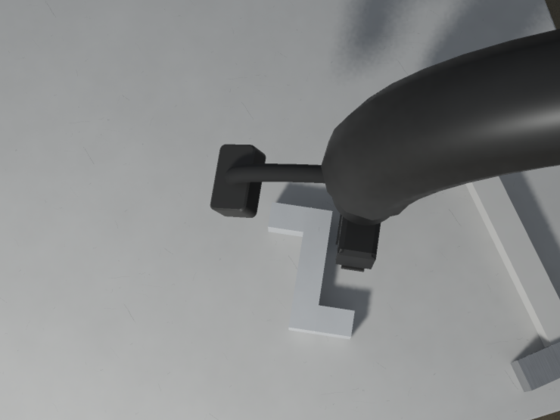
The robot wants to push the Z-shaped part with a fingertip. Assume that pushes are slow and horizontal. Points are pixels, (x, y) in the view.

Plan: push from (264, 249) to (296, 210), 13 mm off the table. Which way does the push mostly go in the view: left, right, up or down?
up

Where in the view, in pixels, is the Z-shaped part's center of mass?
(310, 270)

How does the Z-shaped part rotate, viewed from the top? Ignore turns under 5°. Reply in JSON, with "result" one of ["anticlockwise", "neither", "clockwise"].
{"result": "clockwise"}
